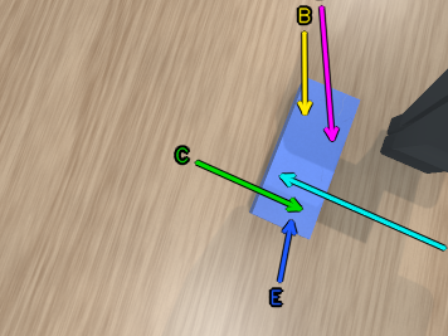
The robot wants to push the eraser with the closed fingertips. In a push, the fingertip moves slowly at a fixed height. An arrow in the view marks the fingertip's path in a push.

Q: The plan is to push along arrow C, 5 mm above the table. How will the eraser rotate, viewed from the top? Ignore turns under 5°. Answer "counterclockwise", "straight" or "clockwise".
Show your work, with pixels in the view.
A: The push goes from [197, 162] to [299, 208].
In the view, it goes mostly right.
The center of mass is at [304, 156].
The push's line passes below the center of mass.
Pushing right, below the center of mass, turns it counterclockwise.
Answer: counterclockwise
